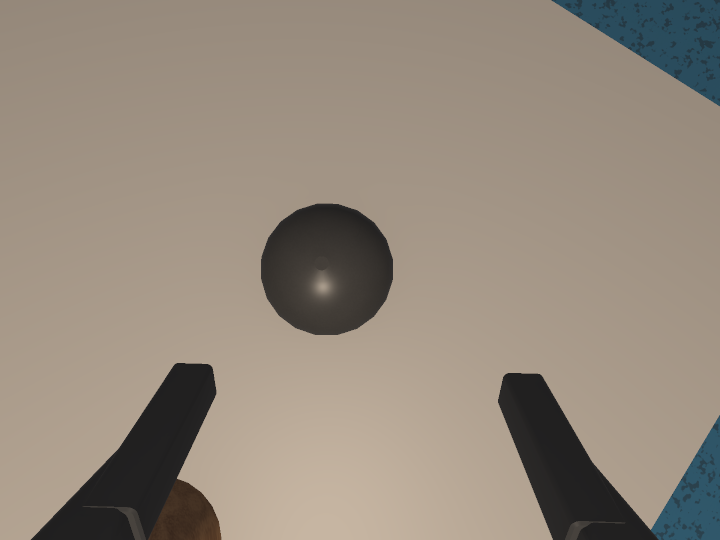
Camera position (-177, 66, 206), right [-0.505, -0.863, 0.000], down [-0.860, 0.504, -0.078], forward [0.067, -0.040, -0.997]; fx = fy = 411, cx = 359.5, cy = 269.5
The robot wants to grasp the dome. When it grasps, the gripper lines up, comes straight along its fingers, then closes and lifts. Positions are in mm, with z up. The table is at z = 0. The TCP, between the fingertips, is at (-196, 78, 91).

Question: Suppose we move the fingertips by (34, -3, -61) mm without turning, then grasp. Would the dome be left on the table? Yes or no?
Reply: Yes

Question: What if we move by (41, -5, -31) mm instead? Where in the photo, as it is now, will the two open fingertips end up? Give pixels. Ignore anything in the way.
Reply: (202, 254) and (421, 260)

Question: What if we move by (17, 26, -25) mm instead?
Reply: (150, 361) and (383, 368)

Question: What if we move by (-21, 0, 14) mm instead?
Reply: (237, 468) and (566, 478)

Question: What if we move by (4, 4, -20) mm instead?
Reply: (220, 363) and (462, 370)

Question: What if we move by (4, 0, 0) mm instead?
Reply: (208, 367) and (492, 376)

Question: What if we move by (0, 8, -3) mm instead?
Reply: (193, 390) and (471, 399)

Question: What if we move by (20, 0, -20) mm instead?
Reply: (207, 314) and (446, 321)

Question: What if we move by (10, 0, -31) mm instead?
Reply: (233, 338) and (454, 344)
